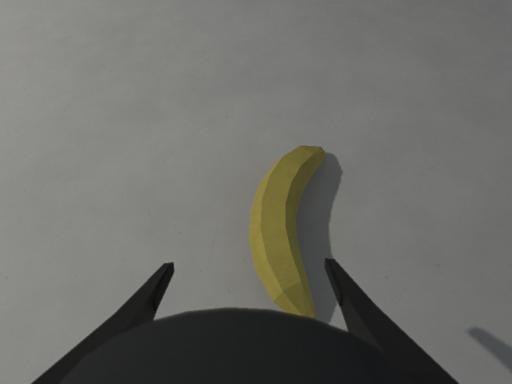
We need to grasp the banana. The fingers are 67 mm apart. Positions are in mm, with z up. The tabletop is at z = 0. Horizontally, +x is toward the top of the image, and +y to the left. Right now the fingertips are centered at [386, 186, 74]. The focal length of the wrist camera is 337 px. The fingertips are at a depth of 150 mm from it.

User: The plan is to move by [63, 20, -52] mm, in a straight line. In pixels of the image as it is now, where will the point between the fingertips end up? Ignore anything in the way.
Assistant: [223, 204]

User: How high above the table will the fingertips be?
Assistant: 22 mm

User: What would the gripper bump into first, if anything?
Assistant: The banana
